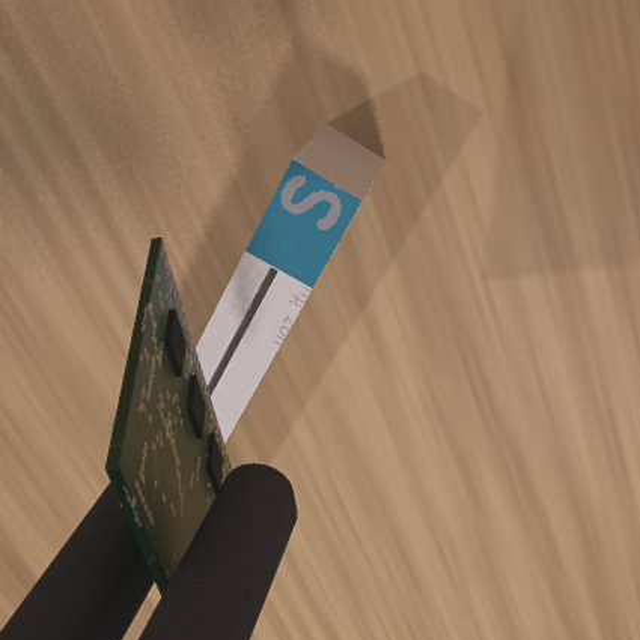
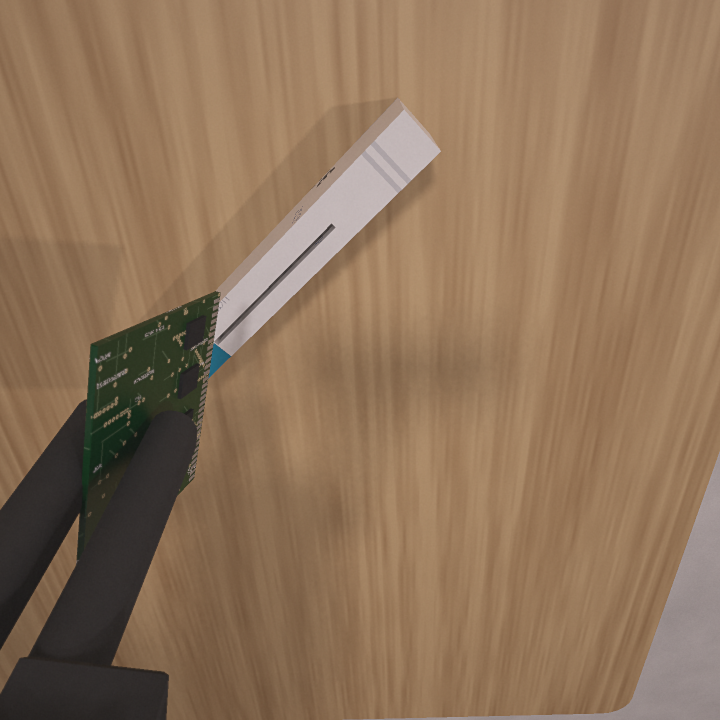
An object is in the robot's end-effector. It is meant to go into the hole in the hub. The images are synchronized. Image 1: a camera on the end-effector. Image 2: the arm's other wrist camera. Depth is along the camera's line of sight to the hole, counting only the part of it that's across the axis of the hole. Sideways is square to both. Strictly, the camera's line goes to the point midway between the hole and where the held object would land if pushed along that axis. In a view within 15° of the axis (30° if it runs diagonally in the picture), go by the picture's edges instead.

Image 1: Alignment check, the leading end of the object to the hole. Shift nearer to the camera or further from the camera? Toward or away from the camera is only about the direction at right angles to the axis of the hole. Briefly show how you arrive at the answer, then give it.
Image 1: leading end at (200, 379), hole at (220, 369)
Image 2: leading end at (204, 390), hole at (271, 287)
Let g be the gap along the axis, d the offset away from image 1's camera, and s the offset to the right in image 1
s ≈ -2.2 mm
In image 1 it looks 3.6 mm out along the axis: 0.57 g + 0.82 d + 0.01 s = 3.6
In image 2 it looks 35.4 mm out along the axis: 0.42 g - 0.8 d - 0.44 s = 35.4
Solving: g = 38.9 mm, d = -22.6 mm
Answer: Further
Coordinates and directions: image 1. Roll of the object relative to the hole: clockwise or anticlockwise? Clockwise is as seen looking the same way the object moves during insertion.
Anticlockwise
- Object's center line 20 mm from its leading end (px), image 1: (193, 450)
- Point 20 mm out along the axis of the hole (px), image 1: (191, 412)
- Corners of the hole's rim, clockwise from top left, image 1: (269, 269), (276, 273), (178, 456), (171, 453)
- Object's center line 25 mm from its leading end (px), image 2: (160, 423)
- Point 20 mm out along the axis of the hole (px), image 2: (263, 313)
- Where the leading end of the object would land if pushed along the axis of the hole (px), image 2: (230, 329)
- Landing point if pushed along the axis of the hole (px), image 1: (259, 296)
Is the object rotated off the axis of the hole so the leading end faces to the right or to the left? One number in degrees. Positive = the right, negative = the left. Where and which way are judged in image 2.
15
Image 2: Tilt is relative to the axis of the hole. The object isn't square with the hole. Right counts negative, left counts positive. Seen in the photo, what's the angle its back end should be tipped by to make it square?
-15°
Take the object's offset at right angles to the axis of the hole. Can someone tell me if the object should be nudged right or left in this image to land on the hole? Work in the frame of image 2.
It should be nudged right.
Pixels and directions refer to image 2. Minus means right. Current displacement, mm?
8.0 mm
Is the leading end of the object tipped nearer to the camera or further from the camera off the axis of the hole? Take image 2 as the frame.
Further
